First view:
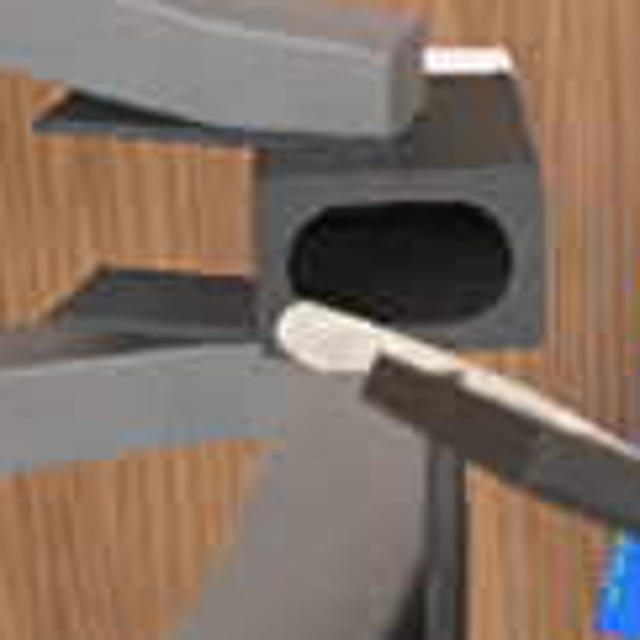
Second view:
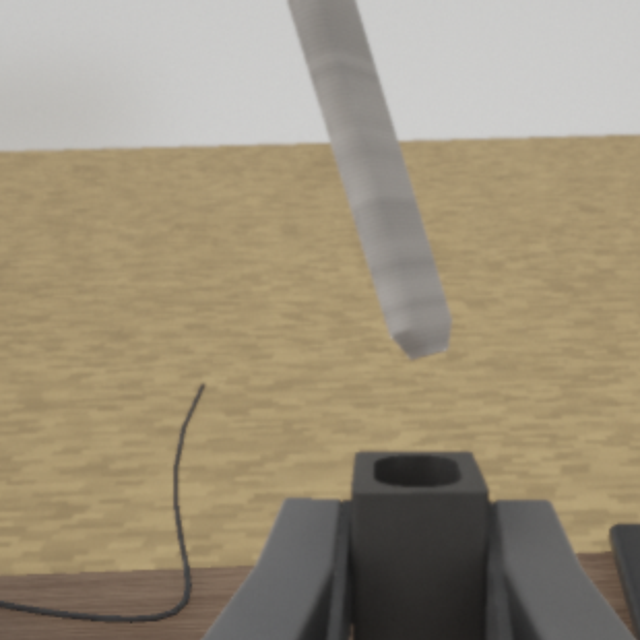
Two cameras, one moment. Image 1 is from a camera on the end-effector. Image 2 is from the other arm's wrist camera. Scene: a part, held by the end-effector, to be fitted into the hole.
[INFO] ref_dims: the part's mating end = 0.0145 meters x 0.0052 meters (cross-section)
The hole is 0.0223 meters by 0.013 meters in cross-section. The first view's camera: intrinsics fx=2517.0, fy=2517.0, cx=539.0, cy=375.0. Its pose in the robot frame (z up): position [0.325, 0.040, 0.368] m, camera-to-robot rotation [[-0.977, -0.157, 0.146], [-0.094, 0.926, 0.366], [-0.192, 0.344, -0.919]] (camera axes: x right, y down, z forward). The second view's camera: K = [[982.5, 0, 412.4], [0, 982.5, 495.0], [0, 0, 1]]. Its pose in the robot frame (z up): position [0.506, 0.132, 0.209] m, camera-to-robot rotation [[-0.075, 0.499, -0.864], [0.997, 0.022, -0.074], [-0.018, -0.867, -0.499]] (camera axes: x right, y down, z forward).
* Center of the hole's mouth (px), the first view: x=400, y=264
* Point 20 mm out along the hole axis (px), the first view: x=407, y=337
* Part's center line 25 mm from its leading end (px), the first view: x=389, y=366
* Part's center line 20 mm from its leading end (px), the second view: x=387, y=215
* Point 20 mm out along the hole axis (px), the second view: x=417, y=336
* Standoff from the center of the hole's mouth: 17.8 mm
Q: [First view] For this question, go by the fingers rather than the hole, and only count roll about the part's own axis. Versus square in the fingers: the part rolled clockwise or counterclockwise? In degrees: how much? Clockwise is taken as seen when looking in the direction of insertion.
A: Clockwise, 24°
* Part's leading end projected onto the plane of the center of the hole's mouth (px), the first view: x=346, y=282
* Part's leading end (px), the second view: x=430, y=354
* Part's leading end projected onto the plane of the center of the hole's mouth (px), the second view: x=429, y=478
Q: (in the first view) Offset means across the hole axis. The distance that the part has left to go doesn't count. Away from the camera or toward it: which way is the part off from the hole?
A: away
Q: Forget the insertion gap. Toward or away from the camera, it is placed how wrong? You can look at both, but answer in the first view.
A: Too far away from the camera
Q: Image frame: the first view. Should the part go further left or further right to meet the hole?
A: right
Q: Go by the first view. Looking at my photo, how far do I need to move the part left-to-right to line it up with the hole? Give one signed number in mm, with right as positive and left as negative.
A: +5.4 mm
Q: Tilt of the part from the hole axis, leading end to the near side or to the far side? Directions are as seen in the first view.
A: Far side
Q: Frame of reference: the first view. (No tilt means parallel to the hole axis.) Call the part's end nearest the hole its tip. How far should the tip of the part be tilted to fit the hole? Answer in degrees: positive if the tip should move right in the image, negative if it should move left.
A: +8°
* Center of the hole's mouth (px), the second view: x=416, y=470
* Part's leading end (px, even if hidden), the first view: x=348, y=347
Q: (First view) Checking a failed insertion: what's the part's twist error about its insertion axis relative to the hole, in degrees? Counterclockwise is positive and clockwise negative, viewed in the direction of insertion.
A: -26°
